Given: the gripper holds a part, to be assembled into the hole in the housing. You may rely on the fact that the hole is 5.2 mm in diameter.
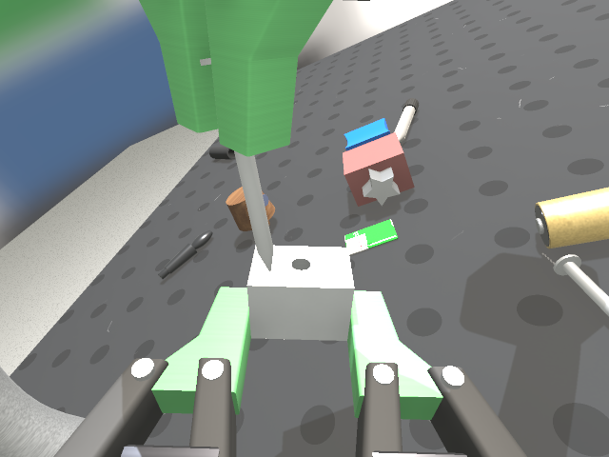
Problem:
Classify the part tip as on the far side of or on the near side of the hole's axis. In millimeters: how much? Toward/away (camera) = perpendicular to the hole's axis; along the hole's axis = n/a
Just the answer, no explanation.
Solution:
5.6 mm to the near side

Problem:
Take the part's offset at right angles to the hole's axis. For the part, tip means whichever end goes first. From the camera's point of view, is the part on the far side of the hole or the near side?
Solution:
The near side

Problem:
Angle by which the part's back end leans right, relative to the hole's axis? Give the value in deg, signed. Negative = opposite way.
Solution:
-9

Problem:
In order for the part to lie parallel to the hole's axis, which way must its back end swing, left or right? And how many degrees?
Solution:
9° right

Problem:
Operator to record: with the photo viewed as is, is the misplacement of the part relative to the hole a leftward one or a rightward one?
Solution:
Leftward

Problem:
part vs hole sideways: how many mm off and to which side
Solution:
8.0 mm, left

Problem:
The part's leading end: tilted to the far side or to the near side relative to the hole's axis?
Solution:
Near side

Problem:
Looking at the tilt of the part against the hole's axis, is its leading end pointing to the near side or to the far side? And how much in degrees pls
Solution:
6° to the near side
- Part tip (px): [269, 270]
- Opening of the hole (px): [301, 261]
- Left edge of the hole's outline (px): [291, 261]
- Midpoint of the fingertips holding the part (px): [230, 132]
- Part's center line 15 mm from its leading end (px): [258, 217]
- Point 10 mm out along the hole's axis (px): [302, 230]
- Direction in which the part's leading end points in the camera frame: [0.14, 0.88, 0.46]
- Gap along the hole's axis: 1.7 mm
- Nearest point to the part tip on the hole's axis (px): [301, 256]
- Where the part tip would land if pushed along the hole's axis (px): [270, 275]
